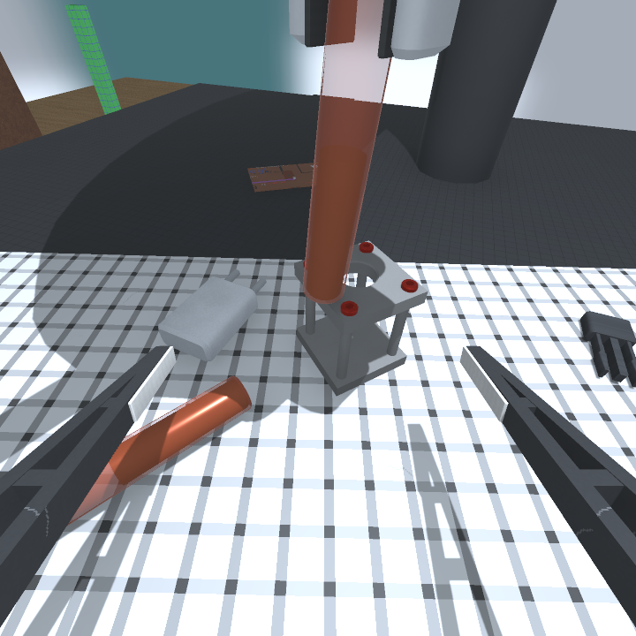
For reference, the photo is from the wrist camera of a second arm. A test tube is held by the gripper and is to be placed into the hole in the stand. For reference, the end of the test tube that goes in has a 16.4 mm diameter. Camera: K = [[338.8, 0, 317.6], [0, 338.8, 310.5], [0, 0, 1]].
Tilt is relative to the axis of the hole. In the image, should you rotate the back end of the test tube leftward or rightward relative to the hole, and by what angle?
Leftward, 4°

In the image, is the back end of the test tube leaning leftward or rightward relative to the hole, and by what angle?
Rightward, 4°

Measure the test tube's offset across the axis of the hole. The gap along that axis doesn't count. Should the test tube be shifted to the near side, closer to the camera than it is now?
No

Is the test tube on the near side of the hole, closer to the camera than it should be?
Yes

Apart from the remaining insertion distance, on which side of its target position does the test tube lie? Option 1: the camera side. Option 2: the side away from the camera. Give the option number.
1

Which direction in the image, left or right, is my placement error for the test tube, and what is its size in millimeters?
Left, 13.5 mm
